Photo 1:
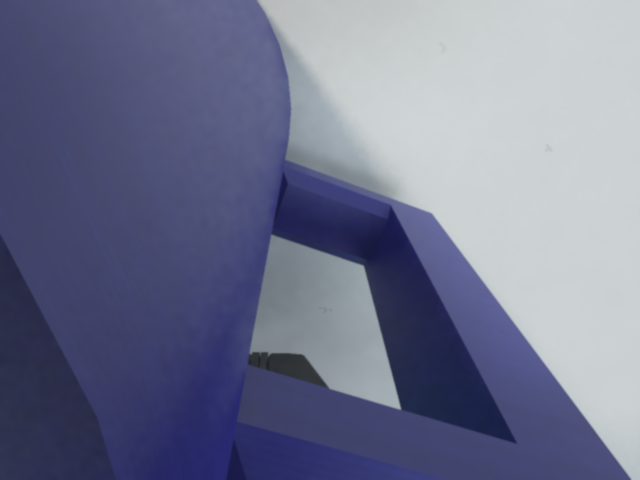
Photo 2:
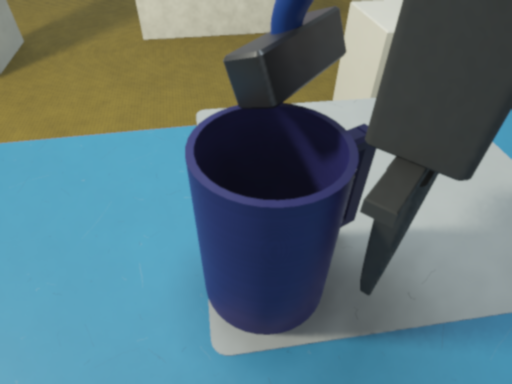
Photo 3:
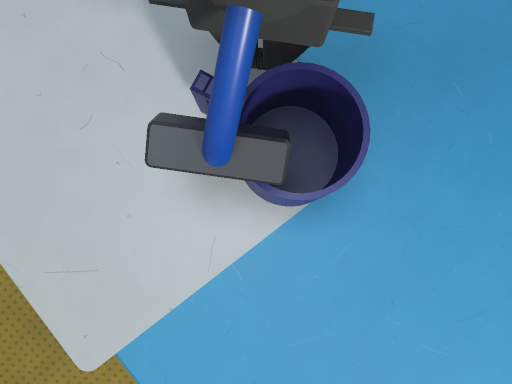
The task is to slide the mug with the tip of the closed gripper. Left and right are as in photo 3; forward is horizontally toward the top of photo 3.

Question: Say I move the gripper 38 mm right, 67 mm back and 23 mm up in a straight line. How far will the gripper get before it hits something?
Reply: About 18 mm
